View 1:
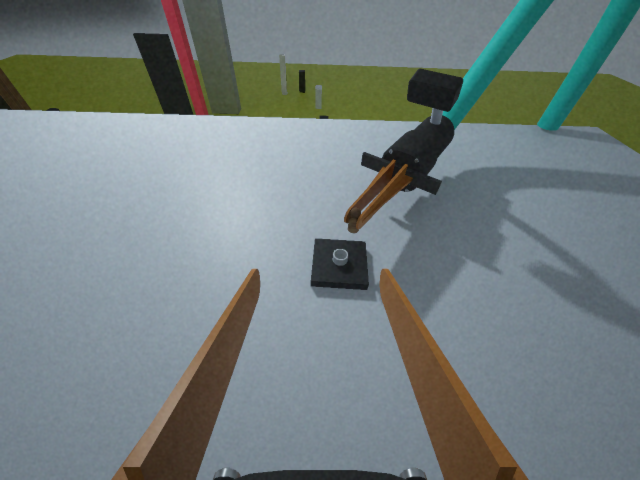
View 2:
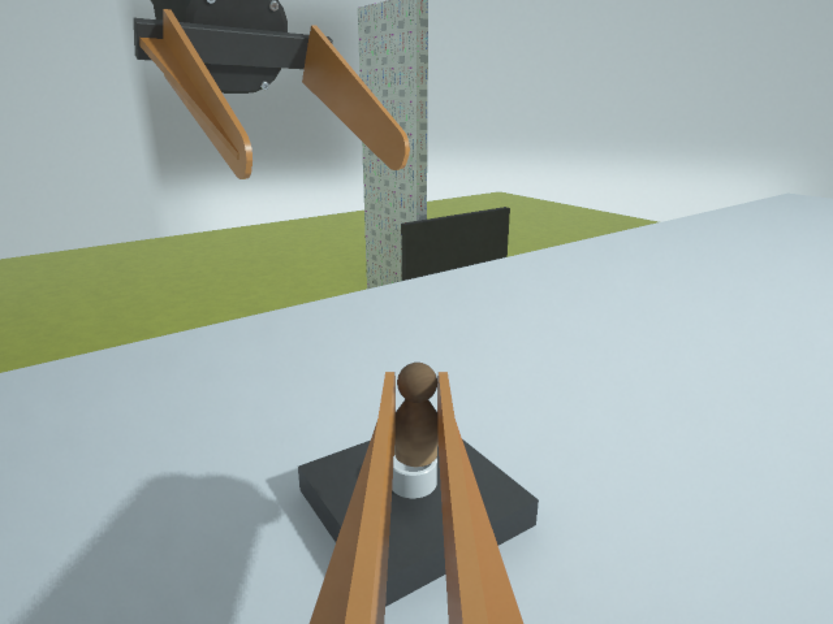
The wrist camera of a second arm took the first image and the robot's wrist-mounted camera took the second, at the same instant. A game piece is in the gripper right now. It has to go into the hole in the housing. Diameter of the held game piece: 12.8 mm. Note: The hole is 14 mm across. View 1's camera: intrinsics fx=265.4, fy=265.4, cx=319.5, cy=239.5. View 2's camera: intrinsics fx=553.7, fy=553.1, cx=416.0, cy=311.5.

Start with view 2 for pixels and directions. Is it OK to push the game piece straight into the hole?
No. Shift the game piece 1 mm left and 24 mm to the far side. Then guide it straight in.
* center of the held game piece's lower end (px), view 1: (353, 229)
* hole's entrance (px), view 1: (340, 254)
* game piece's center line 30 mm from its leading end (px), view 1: (356, 209)
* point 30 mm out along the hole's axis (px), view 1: (343, 235)
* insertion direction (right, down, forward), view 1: [-0.03, 0.68, 0.74]
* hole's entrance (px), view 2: (412, 459)
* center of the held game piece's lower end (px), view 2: (415, 454)
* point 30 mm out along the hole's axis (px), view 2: (412, 384)
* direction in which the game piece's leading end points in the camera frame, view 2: [-0.02, 0.93, 0.37]
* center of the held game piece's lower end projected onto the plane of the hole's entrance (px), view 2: (415, 506)
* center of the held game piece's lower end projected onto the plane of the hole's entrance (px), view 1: (351, 241)
